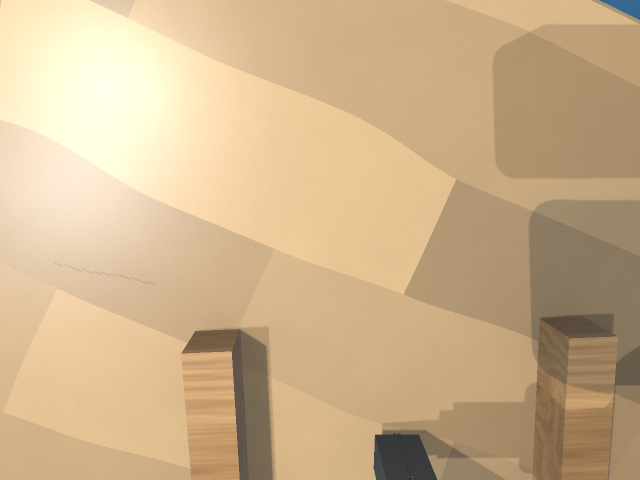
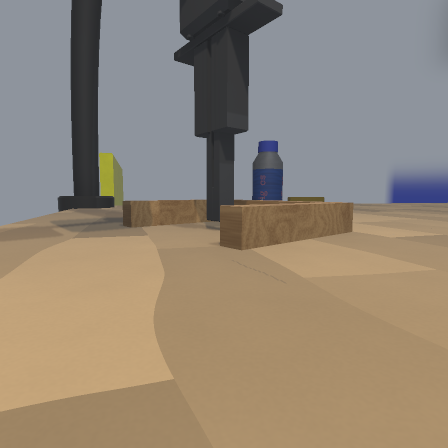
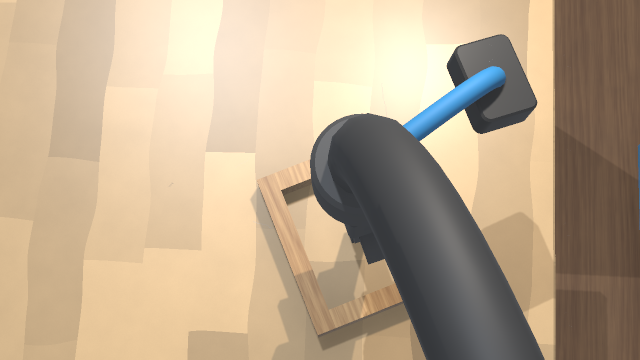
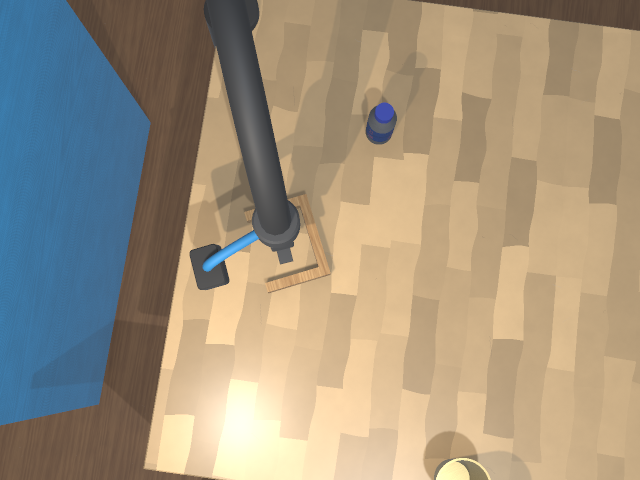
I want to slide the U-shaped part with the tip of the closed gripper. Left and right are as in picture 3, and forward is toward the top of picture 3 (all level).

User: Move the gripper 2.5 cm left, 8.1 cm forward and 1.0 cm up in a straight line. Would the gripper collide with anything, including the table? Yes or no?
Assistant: Yes
